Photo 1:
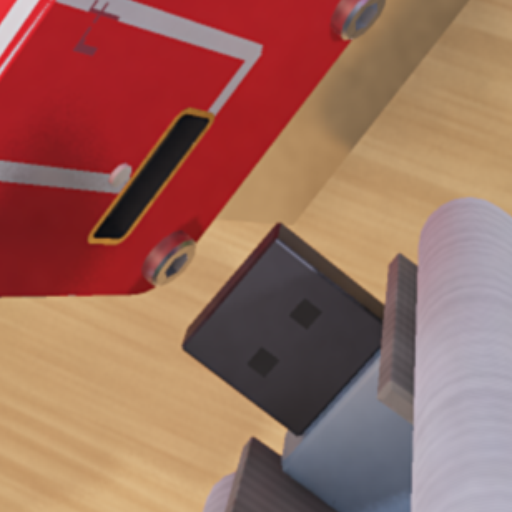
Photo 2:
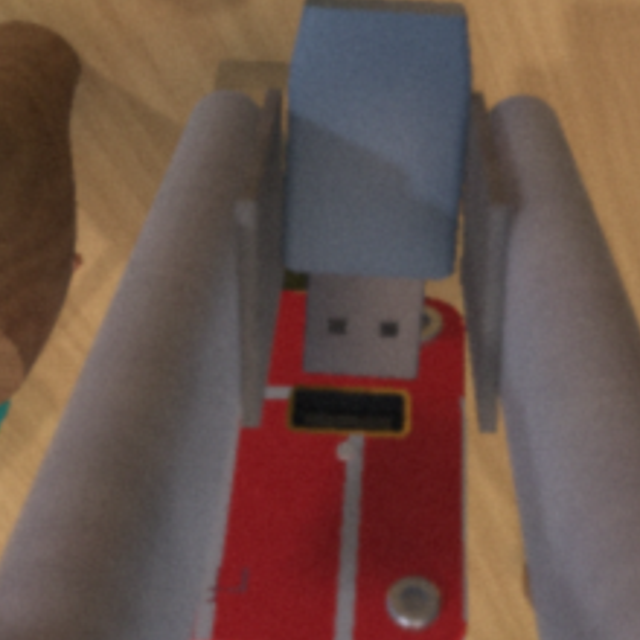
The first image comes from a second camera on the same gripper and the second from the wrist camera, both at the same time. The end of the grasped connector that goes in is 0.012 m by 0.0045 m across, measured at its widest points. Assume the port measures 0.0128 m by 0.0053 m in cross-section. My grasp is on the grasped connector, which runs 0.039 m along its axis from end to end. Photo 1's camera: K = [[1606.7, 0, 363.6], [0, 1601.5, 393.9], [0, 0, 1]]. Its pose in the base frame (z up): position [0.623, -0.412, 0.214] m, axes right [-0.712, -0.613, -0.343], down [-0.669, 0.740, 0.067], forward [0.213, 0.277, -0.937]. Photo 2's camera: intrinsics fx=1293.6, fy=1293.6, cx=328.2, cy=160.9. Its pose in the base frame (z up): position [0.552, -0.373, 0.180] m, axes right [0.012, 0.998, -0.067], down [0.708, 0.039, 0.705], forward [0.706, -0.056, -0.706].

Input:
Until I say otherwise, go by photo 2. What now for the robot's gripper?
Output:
Swing the grasped connector's back end 3° left and 26° closer to the camera, pivoting on its tip. Shift the grasped connector 1.2 mm left and 2.4 mm farther from the camera. Then guide it straight in.

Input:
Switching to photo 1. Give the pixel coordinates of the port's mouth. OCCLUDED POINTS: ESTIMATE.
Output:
(151, 177)

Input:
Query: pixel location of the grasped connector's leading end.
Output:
(229, 284)

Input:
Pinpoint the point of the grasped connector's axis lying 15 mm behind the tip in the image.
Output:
(376, 398)

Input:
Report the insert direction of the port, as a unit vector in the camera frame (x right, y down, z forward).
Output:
[-0.71, -0.67, 0.21]

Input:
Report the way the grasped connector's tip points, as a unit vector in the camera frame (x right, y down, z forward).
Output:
[-0.77, -0.60, -0.24]

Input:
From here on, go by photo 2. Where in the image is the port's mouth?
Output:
(348, 410)

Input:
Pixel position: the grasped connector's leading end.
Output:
(359, 367)

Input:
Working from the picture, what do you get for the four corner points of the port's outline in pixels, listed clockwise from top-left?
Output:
(294, 388), (405, 393), (404, 433), (290, 427)

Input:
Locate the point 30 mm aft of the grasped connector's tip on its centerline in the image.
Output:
(379, 93)

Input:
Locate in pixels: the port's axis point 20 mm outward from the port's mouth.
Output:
(348, 298)

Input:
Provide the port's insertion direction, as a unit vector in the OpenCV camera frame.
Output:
[0.01, 0.71, 0.71]

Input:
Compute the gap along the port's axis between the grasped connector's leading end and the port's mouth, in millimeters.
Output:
11.6 mm

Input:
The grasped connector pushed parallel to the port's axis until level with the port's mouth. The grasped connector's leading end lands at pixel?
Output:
(359, 429)

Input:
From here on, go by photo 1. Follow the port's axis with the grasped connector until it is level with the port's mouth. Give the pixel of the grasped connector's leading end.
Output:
(127, 188)

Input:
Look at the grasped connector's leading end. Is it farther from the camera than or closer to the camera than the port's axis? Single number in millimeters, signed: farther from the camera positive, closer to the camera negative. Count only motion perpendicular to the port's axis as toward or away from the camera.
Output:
-1.9

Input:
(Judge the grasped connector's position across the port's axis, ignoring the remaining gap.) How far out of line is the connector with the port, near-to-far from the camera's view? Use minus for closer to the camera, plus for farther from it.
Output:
-1.9 mm
